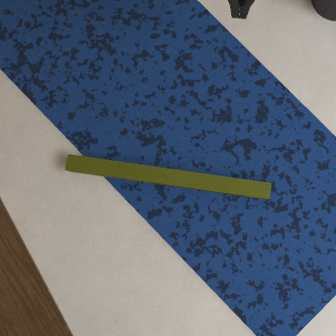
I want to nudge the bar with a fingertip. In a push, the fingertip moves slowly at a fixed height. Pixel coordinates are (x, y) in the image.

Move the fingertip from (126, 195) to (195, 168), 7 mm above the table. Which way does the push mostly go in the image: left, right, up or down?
right

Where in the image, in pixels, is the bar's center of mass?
(169, 177)

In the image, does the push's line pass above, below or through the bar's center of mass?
Through it

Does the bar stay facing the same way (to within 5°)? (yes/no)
yes
